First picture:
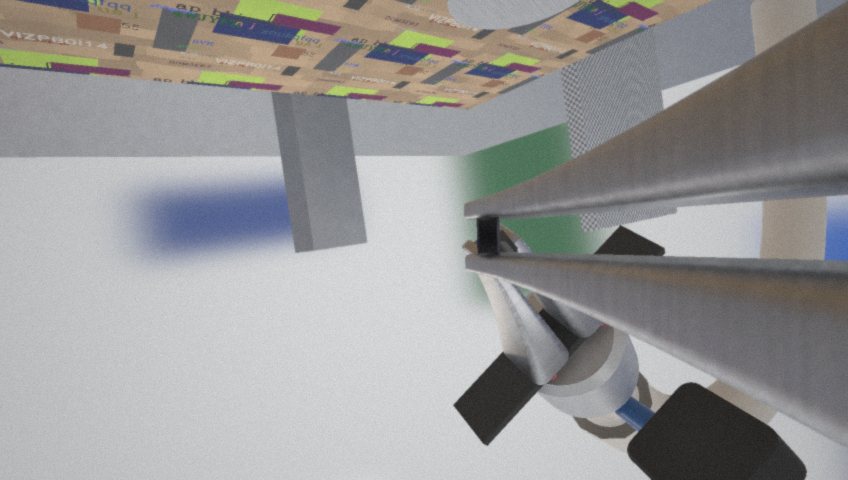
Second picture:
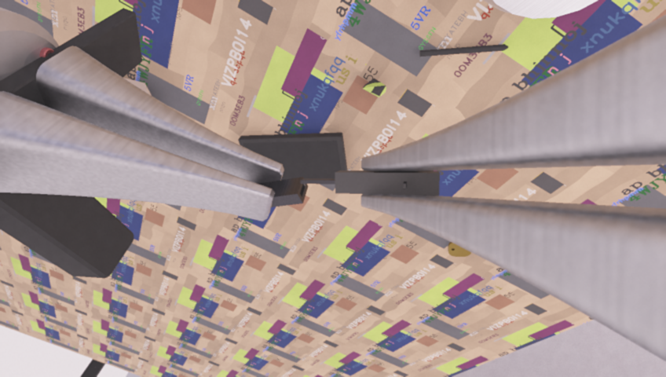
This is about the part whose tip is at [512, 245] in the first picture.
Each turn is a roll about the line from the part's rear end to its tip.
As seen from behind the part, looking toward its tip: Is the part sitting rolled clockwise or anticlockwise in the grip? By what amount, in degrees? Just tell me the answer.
7° anticlockwise
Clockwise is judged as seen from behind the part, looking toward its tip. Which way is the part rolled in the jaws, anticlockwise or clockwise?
Anticlockwise
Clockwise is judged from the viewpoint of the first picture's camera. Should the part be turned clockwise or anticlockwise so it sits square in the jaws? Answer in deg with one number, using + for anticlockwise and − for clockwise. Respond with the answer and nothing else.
+7
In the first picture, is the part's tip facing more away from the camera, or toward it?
Toward
